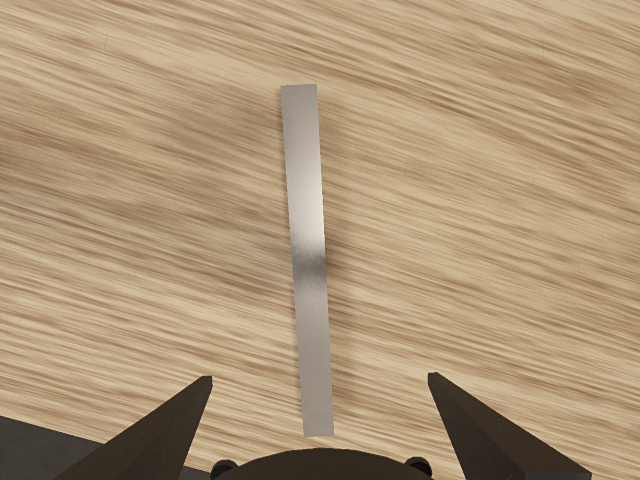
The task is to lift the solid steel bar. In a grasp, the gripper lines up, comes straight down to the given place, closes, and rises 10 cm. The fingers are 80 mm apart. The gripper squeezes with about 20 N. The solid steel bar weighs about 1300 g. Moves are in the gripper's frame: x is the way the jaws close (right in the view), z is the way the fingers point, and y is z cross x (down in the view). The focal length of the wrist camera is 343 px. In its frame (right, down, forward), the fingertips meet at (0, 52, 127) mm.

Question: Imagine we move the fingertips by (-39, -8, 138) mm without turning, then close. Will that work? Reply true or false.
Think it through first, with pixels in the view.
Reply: Open fingertips: (215, 269) and (320, 267)
Their height above the table: 14 mm
Way in: a finger hits the solid steel bar at (320, 268).
Answer: false

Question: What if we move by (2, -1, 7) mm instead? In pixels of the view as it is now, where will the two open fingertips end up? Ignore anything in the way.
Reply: (223, 367) and (427, 365)

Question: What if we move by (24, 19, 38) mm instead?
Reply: (287, 372) and (450, 370)

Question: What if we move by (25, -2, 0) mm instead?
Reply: (278, 374) and (493, 371)

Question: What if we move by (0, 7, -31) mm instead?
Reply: (181, 465) and (460, 461)

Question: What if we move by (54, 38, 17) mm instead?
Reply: (353, 436) and (535, 434)

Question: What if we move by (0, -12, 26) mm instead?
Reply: (228, 322) and (409, 319)

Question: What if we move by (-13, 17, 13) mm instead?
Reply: (194, 400) and (386, 398)

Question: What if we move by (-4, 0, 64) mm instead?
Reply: (240, 315) and (384, 313)
